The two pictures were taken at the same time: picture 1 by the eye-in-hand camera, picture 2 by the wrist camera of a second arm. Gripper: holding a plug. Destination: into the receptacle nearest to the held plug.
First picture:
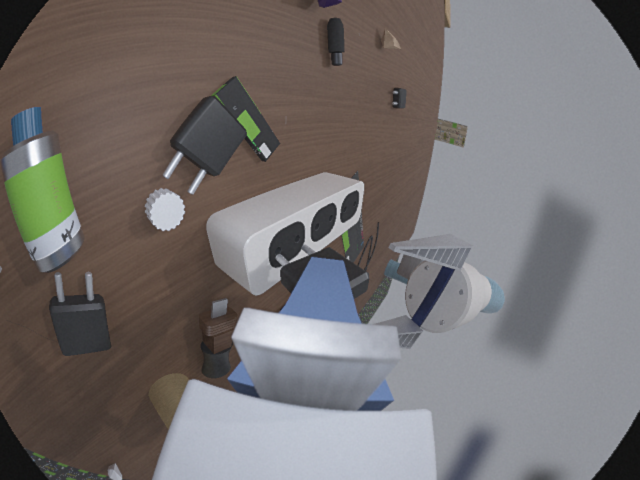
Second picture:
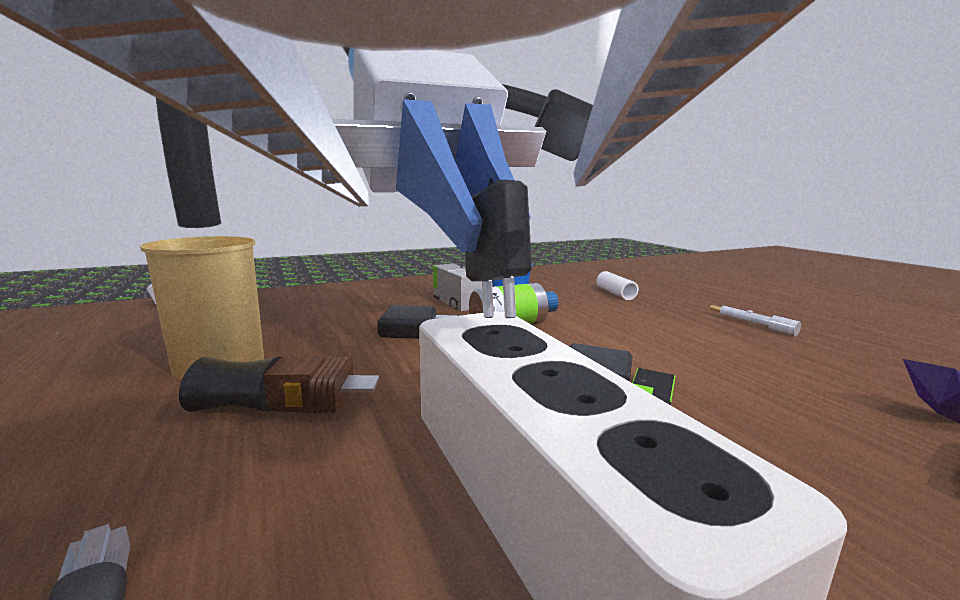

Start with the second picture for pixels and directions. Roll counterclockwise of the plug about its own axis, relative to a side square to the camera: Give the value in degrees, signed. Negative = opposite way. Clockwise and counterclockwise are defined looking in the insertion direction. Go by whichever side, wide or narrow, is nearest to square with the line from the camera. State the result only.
+27

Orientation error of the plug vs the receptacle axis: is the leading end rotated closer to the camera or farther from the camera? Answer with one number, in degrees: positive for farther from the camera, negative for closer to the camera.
-16

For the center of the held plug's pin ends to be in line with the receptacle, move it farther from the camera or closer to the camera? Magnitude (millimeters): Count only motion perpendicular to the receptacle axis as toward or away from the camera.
Closer, 4.7 mm

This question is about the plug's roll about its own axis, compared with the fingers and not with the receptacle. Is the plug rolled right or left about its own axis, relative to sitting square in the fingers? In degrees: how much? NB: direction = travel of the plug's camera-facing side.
Right, 1°

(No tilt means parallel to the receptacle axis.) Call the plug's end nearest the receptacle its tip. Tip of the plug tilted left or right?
Right

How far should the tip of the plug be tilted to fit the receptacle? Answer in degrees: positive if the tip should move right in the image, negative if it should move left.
-5°
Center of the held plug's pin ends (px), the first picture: [291, 251]
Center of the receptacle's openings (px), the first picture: [288, 244]
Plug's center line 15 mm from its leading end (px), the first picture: [304, 263]
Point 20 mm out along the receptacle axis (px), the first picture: [312, 256]
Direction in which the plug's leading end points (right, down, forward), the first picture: [-0.61, -0.41, 0.68]
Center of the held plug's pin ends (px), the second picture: [499, 317]
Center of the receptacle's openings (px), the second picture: [503, 339]
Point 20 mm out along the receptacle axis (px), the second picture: [505, 290]
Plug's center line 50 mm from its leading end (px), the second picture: [492, 193]
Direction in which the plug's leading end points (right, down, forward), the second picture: [0.05, 1.00, -0.01]
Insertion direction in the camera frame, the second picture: [-0.02, 0.96, 0.27]
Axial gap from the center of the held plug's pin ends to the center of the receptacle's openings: 7.4 mm
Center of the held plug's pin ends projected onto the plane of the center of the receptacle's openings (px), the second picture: [498, 335]
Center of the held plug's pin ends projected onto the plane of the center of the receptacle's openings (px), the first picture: [283, 247]

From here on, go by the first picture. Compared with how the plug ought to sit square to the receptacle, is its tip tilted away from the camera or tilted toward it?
Away from the camera

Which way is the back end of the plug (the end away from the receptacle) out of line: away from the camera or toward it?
Toward it
